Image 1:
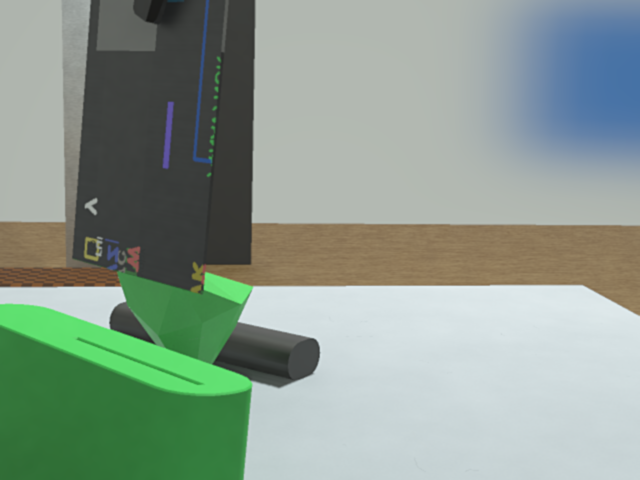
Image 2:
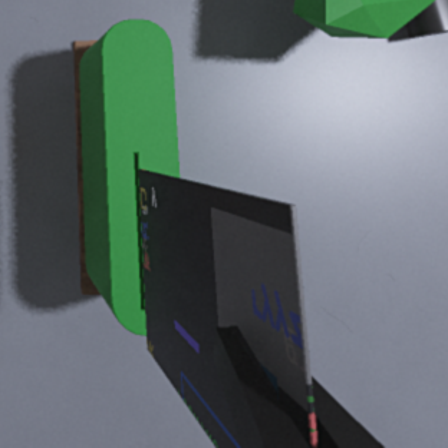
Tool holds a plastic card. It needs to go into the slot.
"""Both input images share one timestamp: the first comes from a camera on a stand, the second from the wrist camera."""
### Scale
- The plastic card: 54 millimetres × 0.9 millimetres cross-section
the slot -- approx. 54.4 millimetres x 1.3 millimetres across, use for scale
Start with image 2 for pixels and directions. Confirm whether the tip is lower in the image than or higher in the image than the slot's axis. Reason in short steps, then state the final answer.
Tip at (143, 256), slot at (139, 229)
Gap along the axis ≈ 22.8 mm
Pushed straight in, it lands at (125, 241)
Its miss has a component of 11.6 px down in the image
Scale that way ≈ 2.9 px/mm
Offset = 11.6 / 2.9 = 4.0 mm
Answer: Lower
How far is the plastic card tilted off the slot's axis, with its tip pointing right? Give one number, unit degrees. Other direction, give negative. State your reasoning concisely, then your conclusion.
Tip at (143, 256)
50 mm back along its center line: (209, 311)
If it were straight, that would be at (209, 311)
The difference has a component of 0.0 px right
At about 4.62 px/mm, that's 0.0 / 4.62 = 0.0 mm
Its back end leans asin(0.0 / 50) = 0° that way
Answer: 0
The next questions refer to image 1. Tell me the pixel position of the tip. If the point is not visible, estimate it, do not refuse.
(132, 275)
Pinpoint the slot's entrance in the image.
(133, 359)
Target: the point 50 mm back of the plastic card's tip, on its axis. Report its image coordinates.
(148, 73)
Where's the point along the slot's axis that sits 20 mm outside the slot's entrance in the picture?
(139, 282)
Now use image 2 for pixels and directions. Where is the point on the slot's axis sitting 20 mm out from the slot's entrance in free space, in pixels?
(156, 241)
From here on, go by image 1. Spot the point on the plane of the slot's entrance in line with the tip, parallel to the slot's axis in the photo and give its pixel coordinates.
(125, 364)
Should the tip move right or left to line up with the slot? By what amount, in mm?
Right, 1.7 mm
